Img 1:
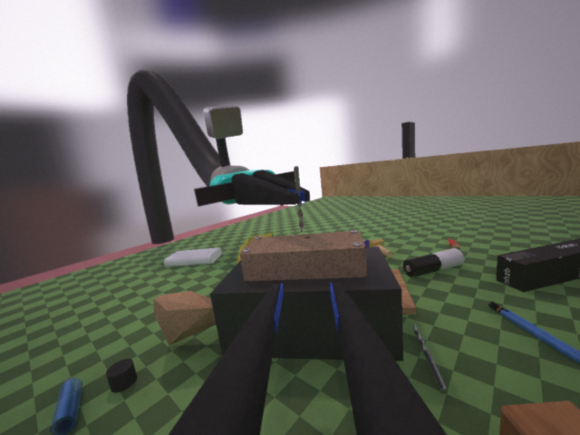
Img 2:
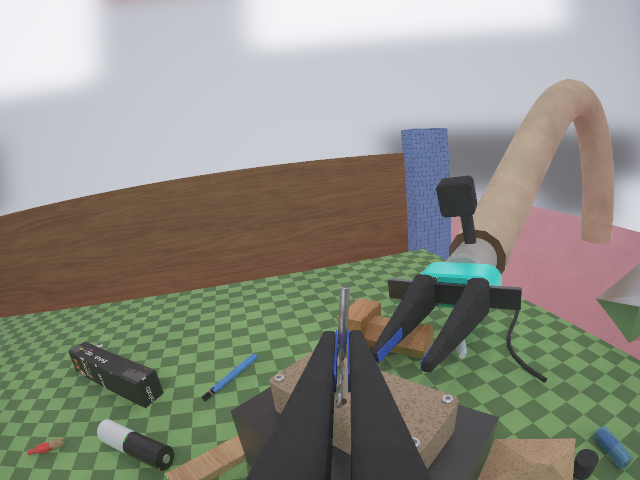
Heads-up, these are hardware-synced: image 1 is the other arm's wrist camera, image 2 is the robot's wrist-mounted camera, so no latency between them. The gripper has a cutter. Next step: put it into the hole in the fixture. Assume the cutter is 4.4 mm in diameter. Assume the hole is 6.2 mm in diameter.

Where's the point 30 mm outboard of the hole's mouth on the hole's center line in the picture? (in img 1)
(303, 204)
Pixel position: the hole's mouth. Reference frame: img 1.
(306, 237)
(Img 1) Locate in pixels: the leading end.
(301, 231)
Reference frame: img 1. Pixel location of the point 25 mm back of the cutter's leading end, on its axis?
(299, 206)
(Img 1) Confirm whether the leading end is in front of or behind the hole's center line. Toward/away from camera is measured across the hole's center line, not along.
behind
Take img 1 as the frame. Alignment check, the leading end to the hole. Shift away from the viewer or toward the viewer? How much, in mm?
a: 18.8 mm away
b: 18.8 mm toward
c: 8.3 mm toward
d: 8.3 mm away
c
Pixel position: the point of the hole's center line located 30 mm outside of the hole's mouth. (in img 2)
(337, 355)
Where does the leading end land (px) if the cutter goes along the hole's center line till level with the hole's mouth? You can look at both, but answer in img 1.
(302, 235)
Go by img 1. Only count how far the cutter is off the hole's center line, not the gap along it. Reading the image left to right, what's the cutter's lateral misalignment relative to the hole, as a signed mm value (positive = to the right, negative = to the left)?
-3.9 mm
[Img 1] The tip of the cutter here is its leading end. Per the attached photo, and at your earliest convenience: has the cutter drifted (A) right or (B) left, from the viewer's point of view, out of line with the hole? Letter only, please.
B
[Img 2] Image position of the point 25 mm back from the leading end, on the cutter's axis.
(341, 361)
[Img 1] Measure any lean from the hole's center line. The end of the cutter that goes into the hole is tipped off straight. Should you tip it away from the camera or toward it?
toward
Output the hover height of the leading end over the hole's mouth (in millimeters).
4.4
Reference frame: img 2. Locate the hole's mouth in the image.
(341, 401)
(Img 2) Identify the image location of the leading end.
(338, 407)
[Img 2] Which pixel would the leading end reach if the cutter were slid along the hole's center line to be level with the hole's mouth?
(339, 413)
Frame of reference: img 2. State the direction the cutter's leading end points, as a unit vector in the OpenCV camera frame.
[-0.04, 1.00, 0.04]
